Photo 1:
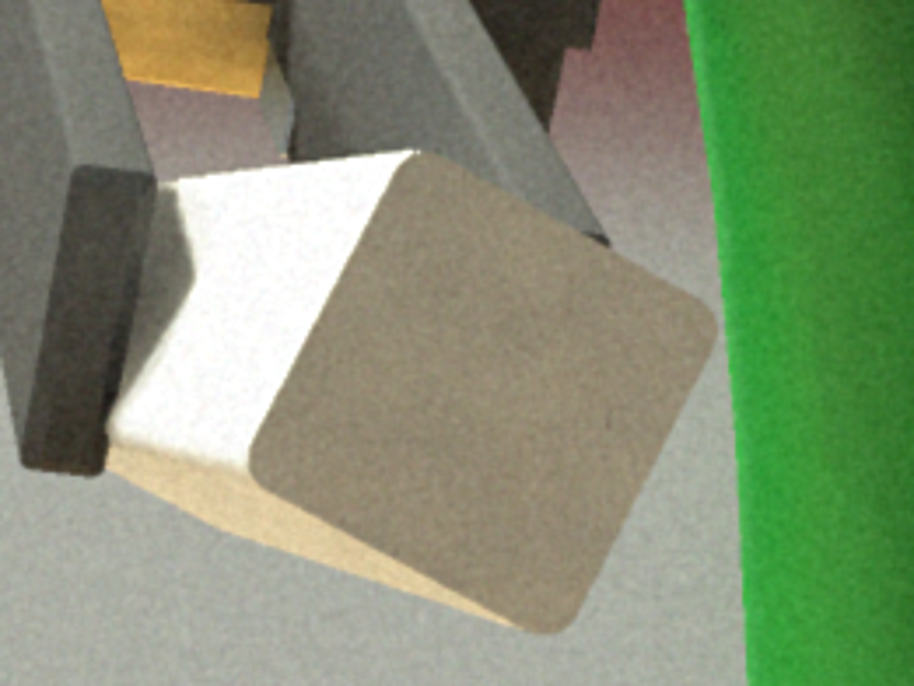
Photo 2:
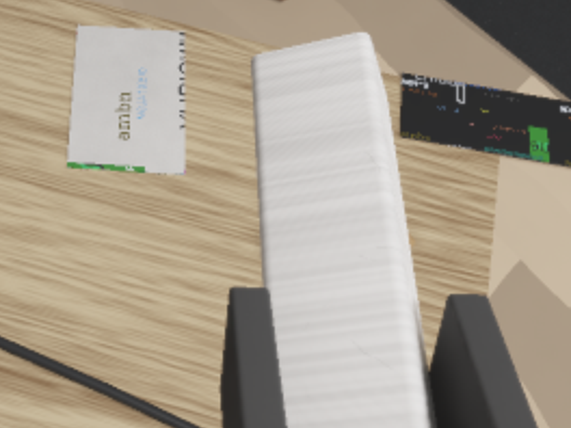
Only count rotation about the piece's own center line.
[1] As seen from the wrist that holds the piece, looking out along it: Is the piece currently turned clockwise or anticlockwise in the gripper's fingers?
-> Anticlockwise
